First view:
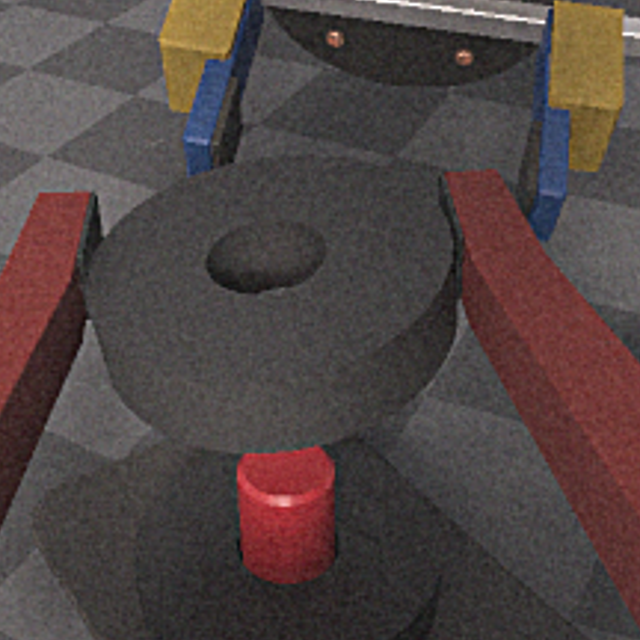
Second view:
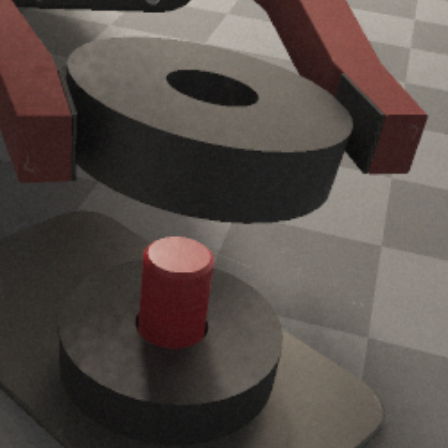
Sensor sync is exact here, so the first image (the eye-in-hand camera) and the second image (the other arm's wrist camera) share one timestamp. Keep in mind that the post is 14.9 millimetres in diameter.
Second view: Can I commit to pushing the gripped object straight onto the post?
Not yet. Tilt the gripped object's upper end 6° left and 4° towards the camera, pivoting on its bottom. Shift the gripped object 1.4 mm left and 3.7 mm away from the camera. Then guide it straight on.
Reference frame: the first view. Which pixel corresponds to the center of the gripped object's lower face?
[279, 324]
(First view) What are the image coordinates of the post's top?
[285, 466]
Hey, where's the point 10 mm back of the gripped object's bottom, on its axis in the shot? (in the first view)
[269, 269]
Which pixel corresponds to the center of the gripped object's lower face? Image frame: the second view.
[197, 154]
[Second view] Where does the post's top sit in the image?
[179, 254]
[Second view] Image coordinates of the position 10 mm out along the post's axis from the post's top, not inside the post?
[183, 212]
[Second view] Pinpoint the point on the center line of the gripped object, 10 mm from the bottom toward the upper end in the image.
[209, 101]
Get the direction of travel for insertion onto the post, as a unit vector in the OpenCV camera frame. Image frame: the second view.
[-0.09, 0.75, 0.65]
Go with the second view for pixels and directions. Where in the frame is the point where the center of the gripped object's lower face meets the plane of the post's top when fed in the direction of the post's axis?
[184, 265]
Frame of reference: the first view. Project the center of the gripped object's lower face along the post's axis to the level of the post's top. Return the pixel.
[283, 448]
